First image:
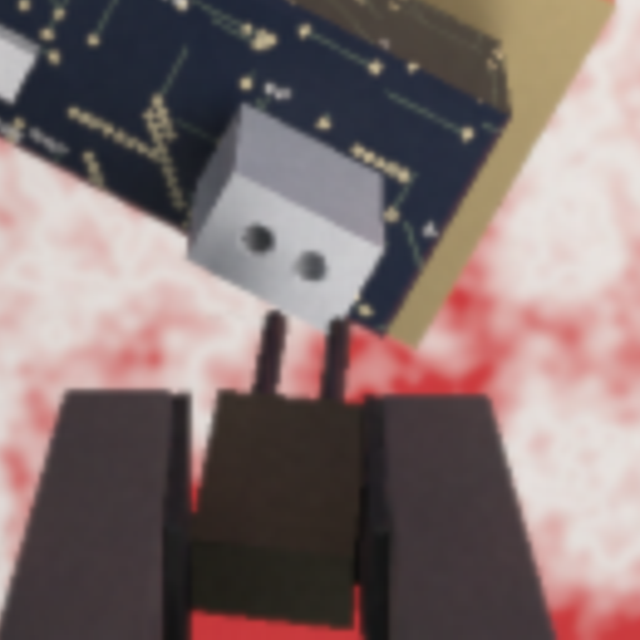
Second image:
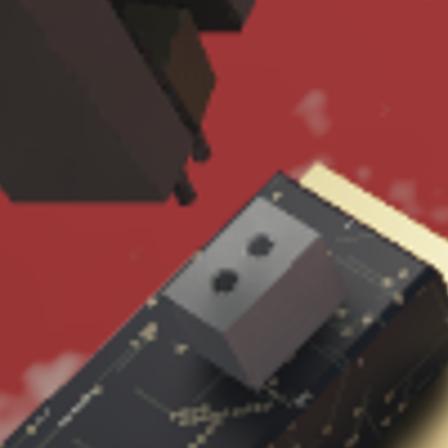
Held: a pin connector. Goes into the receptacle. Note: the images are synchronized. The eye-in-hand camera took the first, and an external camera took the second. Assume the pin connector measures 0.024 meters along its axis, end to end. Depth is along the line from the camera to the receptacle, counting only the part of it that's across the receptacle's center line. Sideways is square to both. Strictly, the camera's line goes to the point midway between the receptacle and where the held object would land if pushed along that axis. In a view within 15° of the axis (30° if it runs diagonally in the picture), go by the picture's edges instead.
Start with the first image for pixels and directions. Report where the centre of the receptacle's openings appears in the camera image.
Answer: (283, 255)

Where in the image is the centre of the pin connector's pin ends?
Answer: (307, 323)

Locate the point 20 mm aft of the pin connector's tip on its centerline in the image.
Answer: (276, 543)

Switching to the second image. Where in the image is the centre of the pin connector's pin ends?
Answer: (194, 176)

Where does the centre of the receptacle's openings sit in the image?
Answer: (241, 263)

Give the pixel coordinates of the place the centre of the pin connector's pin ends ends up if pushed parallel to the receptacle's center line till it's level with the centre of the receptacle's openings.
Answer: (230, 243)

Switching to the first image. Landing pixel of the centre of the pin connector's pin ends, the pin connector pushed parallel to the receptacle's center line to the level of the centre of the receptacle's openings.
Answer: (312, 233)

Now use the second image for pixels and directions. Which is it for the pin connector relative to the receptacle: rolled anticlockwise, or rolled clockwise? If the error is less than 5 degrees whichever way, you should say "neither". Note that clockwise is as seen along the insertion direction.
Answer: anticlockwise

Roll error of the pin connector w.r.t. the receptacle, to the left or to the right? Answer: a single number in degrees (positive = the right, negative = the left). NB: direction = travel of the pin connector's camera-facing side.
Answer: 27.4

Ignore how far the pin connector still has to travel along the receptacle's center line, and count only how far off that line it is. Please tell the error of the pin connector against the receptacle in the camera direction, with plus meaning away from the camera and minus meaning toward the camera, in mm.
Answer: +3.2 mm

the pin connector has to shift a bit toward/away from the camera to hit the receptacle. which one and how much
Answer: toward, 3.2 mm

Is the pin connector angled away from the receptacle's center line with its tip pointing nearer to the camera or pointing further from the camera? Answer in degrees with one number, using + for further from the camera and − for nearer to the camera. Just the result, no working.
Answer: 7.9

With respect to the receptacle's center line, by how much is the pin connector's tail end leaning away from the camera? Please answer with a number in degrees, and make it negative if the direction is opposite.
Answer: -7.9

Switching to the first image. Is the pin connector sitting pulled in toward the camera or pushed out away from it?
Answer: Pulled in toward the camera, 2.2 mm.
